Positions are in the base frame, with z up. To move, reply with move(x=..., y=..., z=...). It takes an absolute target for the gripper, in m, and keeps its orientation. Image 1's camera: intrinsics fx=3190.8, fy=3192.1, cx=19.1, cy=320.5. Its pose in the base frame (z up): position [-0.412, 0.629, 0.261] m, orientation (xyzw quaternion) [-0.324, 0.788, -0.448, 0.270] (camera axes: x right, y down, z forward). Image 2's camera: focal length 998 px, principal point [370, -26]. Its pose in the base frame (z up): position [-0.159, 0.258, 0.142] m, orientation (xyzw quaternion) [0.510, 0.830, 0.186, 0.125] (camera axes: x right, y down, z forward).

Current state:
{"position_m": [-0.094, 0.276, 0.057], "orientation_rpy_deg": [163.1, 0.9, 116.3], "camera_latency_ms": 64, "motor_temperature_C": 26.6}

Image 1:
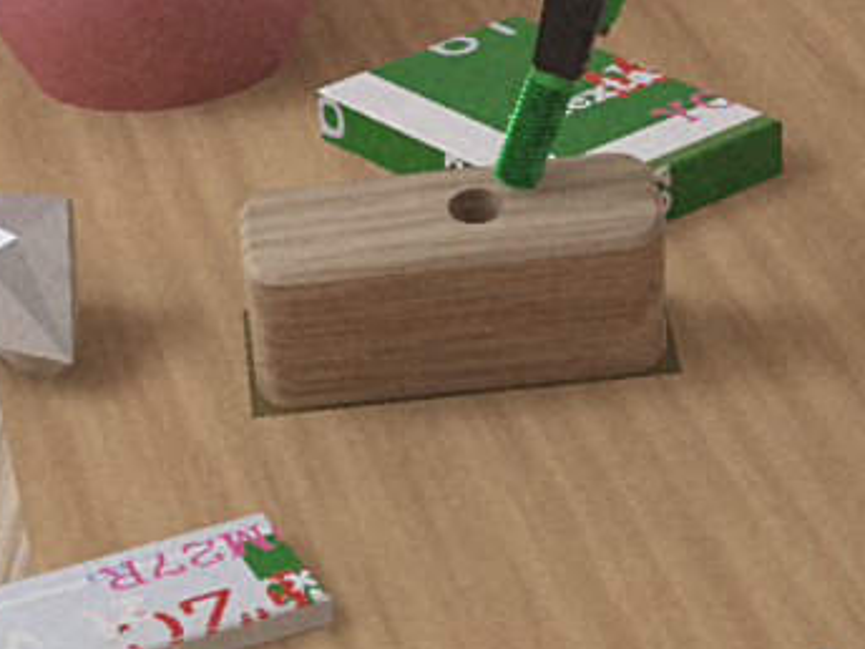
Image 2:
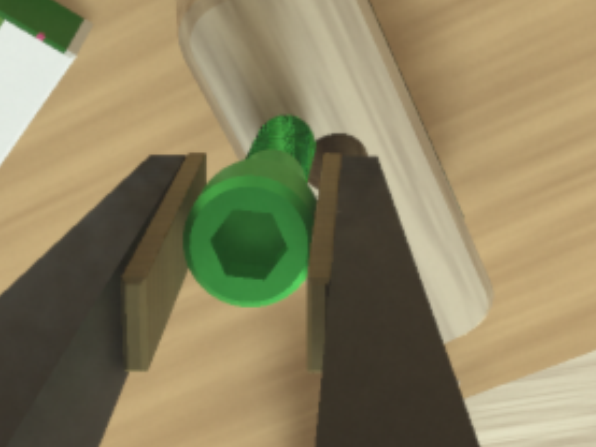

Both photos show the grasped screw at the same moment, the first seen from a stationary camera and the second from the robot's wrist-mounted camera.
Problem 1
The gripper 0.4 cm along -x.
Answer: move(x=-0.098, y=0.276, z=0.057)
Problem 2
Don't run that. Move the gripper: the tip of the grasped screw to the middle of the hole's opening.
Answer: move(x=-0.092, y=0.284, z=0.055)
